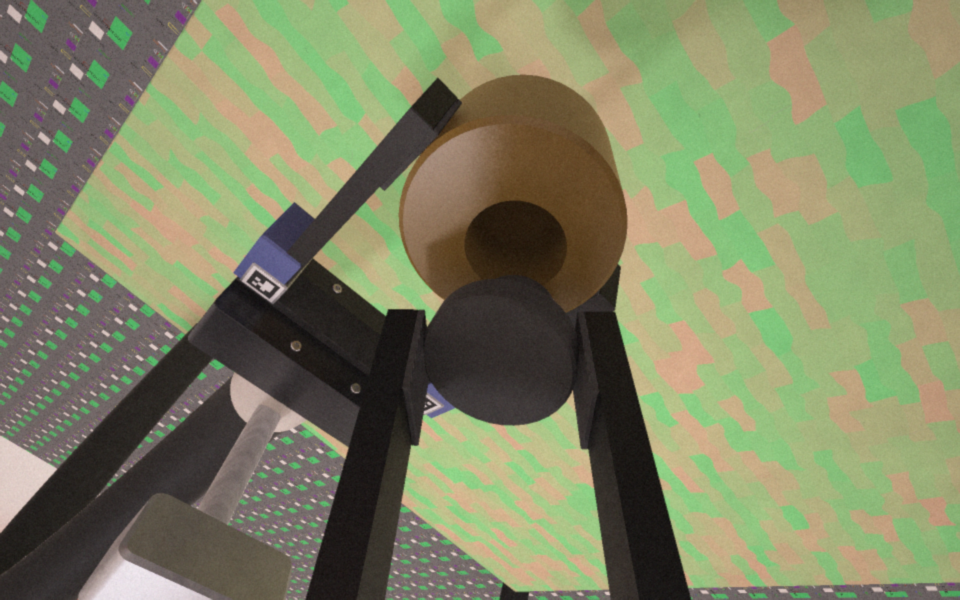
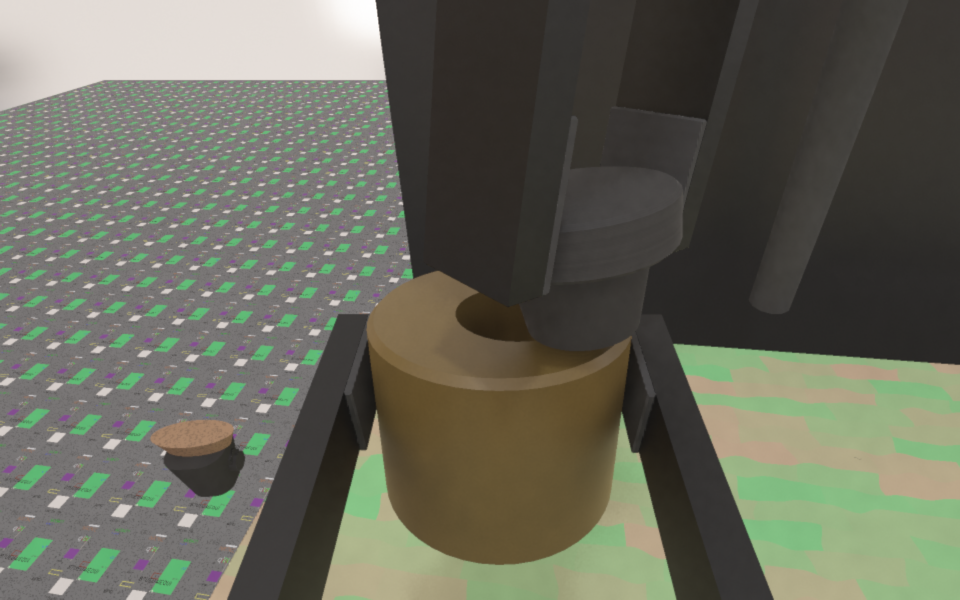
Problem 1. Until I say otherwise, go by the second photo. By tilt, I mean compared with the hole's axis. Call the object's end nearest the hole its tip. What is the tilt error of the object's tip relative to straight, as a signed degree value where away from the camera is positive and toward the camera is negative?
+2°

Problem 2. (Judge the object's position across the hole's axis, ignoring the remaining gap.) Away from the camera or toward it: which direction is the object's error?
Toward the camera.

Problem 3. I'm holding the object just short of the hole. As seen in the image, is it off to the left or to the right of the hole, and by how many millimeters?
To the right, 17 mm

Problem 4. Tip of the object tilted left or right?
Right

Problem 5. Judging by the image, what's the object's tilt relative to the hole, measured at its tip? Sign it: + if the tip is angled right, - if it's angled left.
8°
